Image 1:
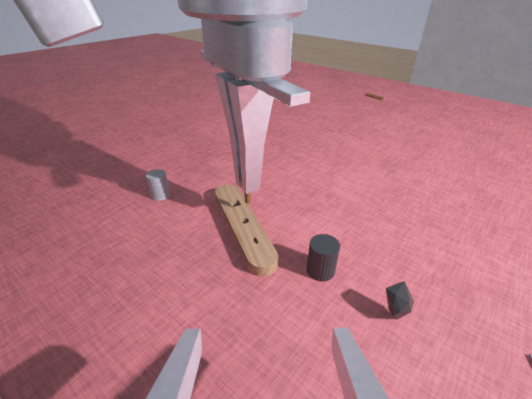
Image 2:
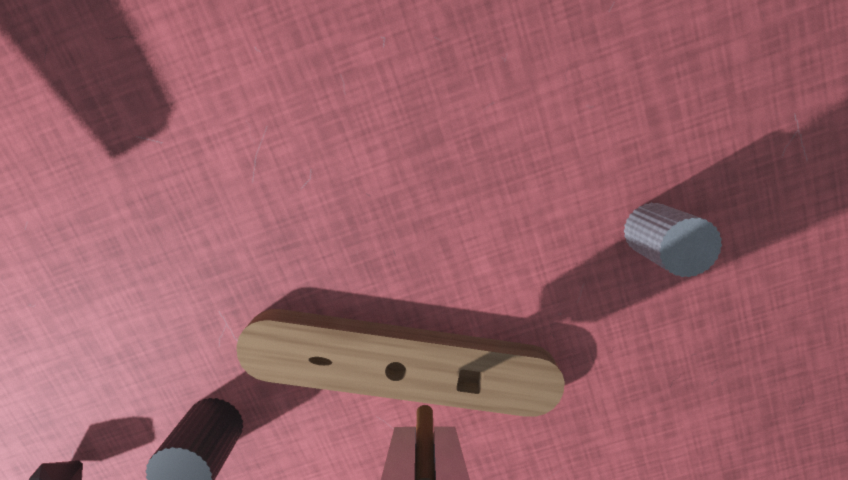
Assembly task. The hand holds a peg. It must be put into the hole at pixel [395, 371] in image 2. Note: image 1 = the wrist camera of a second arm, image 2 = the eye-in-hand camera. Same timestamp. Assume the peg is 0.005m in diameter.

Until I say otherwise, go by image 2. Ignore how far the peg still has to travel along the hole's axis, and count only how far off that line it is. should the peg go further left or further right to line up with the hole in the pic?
further left
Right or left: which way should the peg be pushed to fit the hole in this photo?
It should be pushed to the left.
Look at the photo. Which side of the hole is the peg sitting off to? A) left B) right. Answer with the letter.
B
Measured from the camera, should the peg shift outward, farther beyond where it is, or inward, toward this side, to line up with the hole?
Inward
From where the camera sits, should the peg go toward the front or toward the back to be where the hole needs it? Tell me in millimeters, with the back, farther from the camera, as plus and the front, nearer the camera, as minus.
-7.6 mm
